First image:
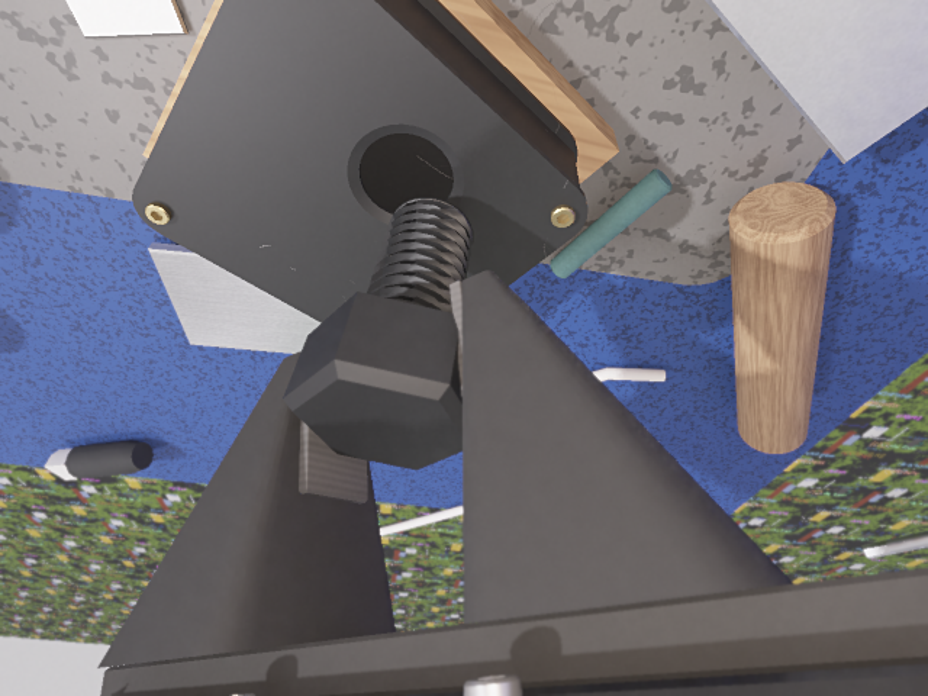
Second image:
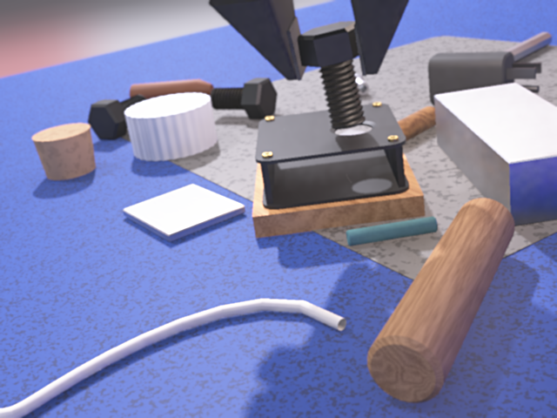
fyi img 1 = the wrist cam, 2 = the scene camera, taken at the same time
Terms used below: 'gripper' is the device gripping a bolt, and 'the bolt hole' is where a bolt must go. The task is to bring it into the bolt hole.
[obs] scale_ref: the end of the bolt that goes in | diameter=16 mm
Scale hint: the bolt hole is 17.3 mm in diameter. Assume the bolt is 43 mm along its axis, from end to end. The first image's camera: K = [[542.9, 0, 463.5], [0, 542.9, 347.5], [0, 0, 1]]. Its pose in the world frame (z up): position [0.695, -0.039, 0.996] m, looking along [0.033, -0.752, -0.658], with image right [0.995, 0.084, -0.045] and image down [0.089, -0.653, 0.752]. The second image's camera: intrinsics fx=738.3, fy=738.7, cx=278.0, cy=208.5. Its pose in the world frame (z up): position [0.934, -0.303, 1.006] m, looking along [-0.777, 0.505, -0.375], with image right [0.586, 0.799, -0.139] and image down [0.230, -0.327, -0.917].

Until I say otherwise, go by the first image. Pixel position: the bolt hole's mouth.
(406, 180)
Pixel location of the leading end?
(432, 229)
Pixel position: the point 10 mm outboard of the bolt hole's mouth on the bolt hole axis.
(399, 213)
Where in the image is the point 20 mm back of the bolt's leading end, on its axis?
(412, 309)
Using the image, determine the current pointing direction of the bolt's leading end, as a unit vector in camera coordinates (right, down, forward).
[0.13, -0.79, 0.61]
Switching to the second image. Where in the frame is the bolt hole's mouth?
(353, 127)
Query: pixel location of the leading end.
(348, 123)
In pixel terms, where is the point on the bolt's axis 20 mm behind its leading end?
(339, 80)
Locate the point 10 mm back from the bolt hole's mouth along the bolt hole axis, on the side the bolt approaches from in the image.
(350, 106)
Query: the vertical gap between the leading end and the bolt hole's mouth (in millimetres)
4
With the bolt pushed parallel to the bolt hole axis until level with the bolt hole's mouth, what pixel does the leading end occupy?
(349, 133)
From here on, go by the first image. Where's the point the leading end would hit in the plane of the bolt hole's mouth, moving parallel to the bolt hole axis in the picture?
(434, 215)
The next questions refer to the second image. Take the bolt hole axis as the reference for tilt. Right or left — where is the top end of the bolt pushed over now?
It is pushed over to the left.
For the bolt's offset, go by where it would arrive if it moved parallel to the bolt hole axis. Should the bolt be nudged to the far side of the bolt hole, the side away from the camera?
Yes
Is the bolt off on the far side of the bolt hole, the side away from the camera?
No
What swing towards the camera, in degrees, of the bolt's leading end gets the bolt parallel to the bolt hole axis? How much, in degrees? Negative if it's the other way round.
-1
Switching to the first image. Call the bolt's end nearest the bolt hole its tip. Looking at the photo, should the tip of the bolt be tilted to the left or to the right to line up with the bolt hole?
To the left.
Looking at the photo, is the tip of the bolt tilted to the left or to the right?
To the right.
